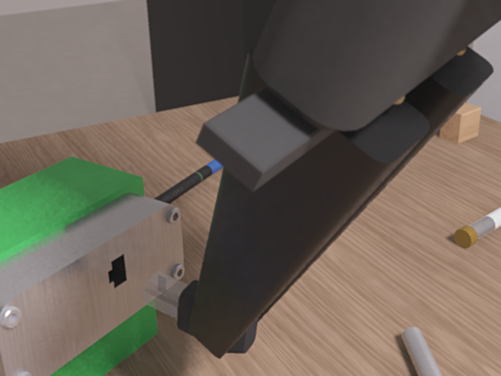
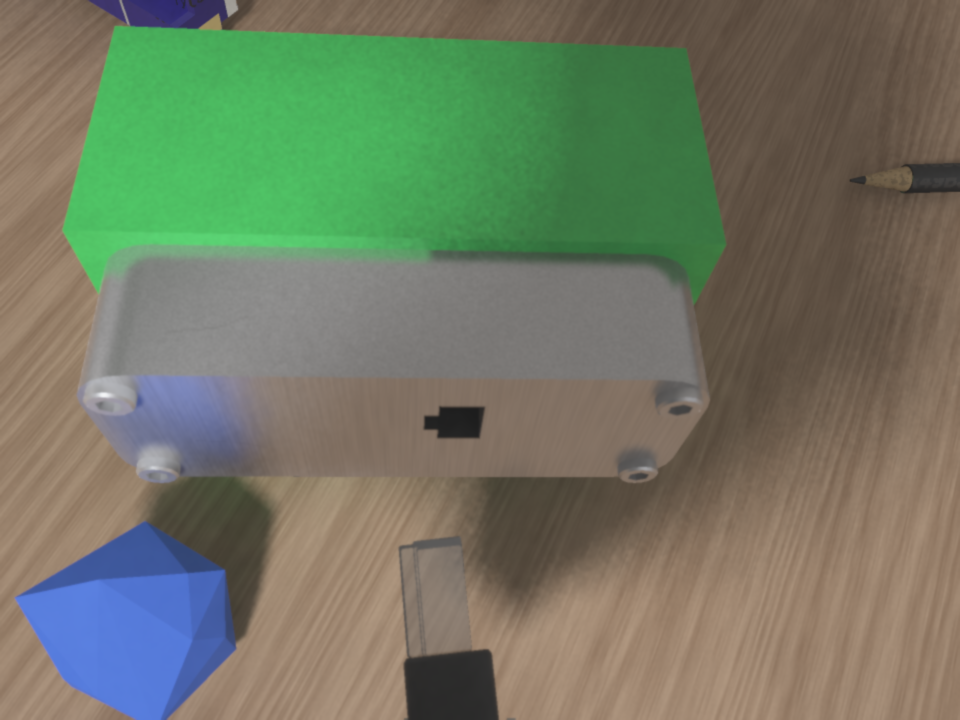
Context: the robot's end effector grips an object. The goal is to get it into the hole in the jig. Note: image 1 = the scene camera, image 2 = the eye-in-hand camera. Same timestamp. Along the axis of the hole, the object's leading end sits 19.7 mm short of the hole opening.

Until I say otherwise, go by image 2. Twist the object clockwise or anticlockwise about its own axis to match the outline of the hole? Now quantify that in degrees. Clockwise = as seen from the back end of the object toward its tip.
clockwise, 4 degrees

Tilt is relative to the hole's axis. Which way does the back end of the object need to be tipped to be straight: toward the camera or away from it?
The back end needs to be tipped toward the camera.

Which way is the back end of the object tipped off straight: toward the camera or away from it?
The back end is tipped away from the camera.

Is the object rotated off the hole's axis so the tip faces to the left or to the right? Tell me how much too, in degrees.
left, 5 degrees

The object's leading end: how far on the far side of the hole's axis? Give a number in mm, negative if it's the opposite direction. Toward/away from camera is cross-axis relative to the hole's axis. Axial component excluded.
-2

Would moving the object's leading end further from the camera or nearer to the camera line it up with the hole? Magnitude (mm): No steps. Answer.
further, 2 mm
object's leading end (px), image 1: (151, 287)
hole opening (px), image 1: (119, 271)
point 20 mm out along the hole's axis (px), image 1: (159, 286)
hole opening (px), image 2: (460, 423)
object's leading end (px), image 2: (438, 543)
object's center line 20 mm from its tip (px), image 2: (451, 692)
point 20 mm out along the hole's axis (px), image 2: (462, 548)
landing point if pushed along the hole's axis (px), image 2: (437, 418)
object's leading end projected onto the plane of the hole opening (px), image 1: (112, 271)
